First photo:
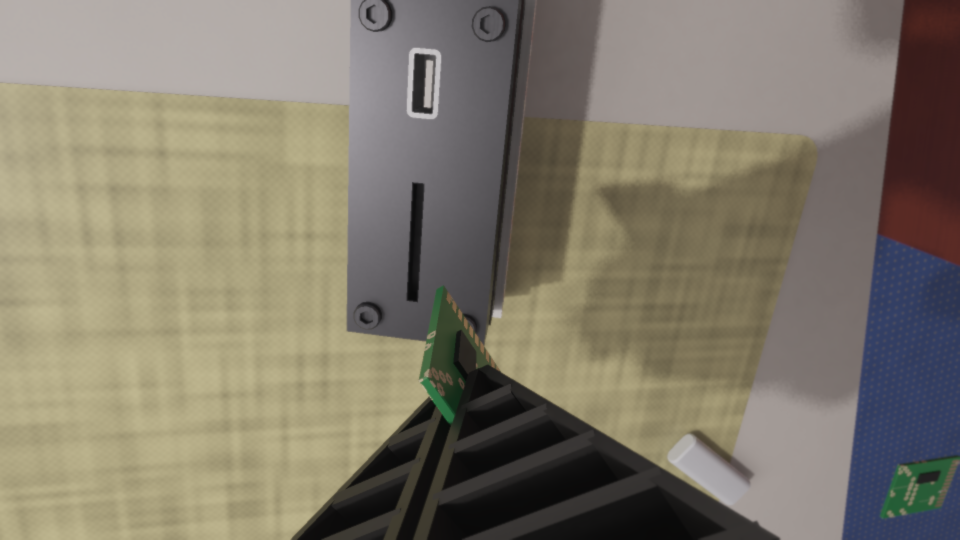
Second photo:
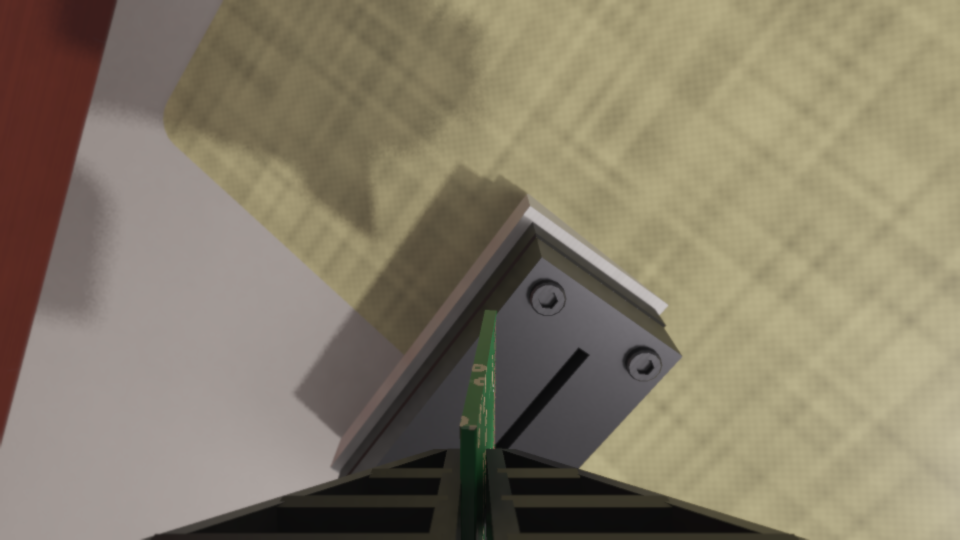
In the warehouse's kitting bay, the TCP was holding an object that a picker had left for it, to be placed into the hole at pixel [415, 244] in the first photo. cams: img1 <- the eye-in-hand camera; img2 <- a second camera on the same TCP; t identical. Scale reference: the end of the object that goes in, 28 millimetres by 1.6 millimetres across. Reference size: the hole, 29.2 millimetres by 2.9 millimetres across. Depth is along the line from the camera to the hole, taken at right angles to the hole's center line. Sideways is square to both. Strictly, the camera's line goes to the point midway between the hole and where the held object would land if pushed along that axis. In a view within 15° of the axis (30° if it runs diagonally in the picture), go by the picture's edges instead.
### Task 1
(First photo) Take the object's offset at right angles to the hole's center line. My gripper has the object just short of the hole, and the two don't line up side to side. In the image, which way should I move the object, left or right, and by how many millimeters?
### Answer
Left, 20.3 mm

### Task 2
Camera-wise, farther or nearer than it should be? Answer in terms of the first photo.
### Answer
Farther

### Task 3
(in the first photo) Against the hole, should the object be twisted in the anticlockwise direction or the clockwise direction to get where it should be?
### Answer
clockwise

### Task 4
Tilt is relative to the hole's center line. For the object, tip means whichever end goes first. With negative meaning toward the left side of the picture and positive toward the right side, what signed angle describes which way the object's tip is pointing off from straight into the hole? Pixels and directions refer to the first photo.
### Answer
-5.1°

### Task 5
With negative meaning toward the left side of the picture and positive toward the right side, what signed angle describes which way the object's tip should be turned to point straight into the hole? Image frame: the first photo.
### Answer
+5.1°
